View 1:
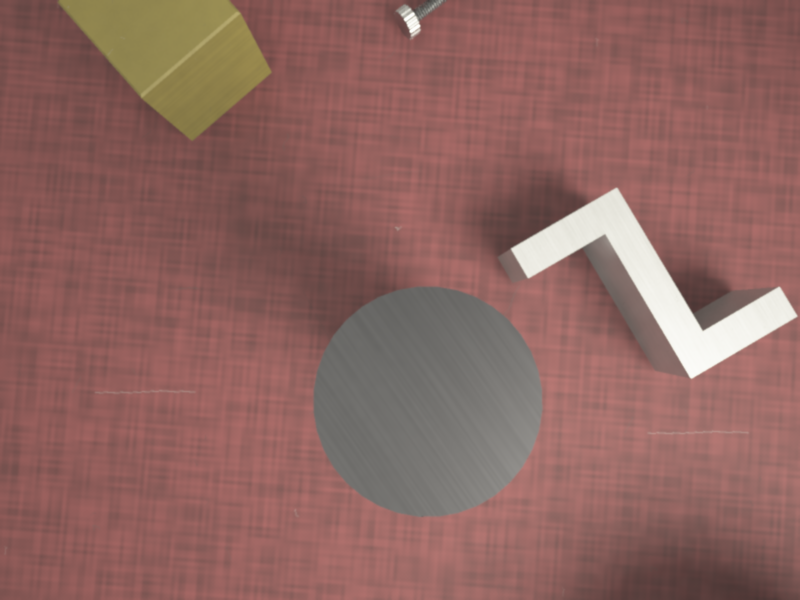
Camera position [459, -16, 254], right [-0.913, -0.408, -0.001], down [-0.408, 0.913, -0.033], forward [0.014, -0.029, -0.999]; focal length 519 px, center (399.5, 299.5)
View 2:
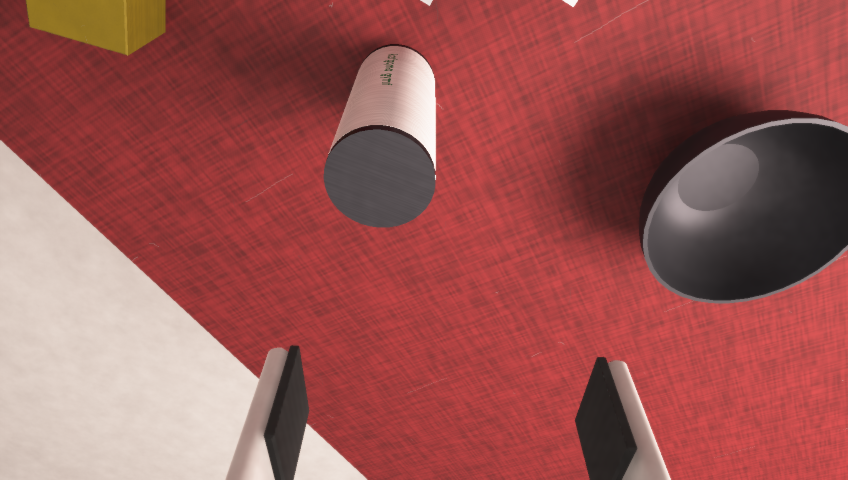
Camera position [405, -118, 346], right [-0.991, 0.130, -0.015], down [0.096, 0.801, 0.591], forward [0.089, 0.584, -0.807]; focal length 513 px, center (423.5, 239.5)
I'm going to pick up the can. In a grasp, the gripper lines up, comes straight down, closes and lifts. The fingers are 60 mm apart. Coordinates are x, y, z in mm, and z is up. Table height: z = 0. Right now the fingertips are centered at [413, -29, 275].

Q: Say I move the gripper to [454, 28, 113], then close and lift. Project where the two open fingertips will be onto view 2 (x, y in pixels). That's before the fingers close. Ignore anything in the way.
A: [321, 208] and [432, 212]

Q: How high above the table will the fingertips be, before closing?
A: 113 mm

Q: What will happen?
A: It slips out as the fingers close.
